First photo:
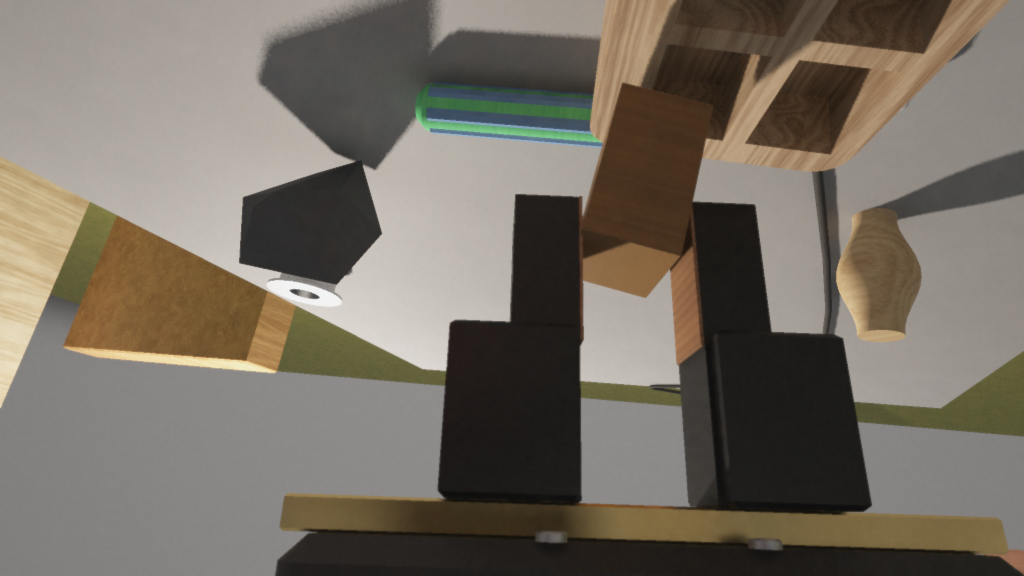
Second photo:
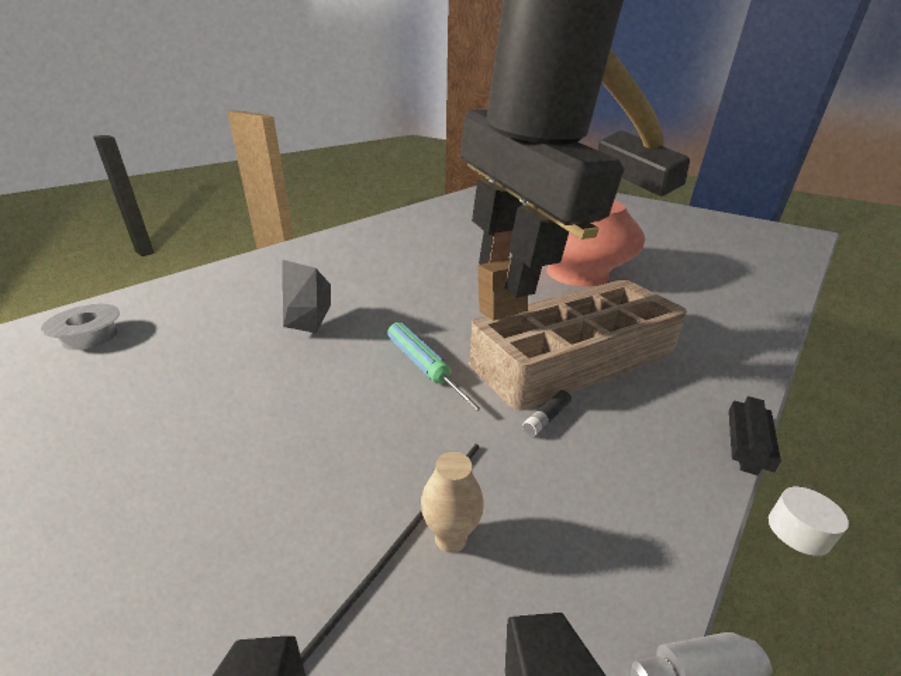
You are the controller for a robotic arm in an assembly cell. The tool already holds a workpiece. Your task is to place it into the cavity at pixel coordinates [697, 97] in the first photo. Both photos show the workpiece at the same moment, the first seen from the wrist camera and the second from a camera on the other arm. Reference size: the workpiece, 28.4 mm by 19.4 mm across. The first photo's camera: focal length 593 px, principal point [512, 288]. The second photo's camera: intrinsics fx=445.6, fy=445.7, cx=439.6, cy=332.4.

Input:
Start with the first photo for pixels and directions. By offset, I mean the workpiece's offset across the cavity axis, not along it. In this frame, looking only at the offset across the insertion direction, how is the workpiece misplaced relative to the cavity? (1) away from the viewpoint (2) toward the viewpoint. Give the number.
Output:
1
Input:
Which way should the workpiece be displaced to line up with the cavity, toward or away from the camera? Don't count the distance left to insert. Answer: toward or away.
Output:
toward
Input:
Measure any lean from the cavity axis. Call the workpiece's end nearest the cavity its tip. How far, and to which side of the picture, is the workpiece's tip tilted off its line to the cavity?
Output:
8° to the right
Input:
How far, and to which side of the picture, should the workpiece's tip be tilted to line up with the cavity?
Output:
8° to the left
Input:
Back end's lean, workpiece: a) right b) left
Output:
b
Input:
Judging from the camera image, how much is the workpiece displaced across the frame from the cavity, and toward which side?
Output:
10 mm toward the left
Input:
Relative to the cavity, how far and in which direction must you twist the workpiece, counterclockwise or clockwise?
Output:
Twist it 2° counterclockwise.
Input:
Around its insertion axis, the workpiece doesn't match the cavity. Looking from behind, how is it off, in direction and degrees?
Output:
Clockwise by 2°
